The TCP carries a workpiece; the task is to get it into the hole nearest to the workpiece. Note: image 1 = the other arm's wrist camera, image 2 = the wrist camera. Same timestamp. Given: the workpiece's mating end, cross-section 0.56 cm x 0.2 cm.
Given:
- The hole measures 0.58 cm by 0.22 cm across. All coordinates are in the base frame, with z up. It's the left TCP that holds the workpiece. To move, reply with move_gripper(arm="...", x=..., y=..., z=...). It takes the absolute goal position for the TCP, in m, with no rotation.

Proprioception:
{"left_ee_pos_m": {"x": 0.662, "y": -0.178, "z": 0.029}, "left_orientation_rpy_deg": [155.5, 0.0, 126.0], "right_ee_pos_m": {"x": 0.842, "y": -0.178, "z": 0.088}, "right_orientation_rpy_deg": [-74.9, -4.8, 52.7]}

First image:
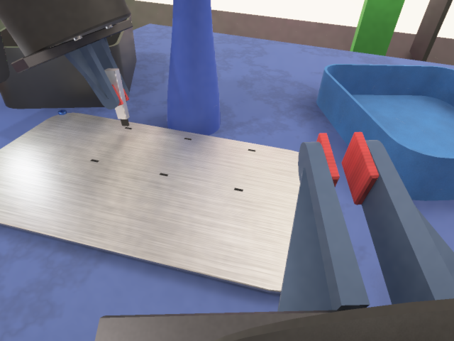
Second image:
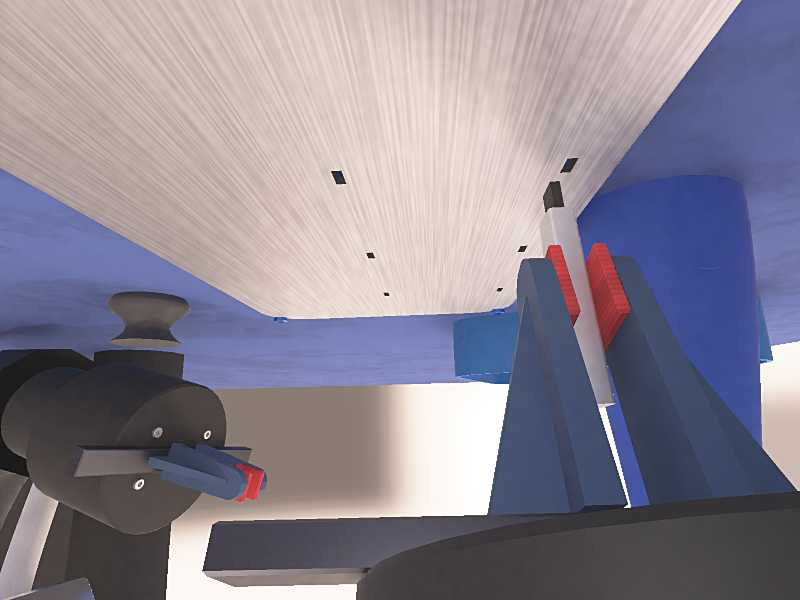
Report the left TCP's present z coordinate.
0.029 m
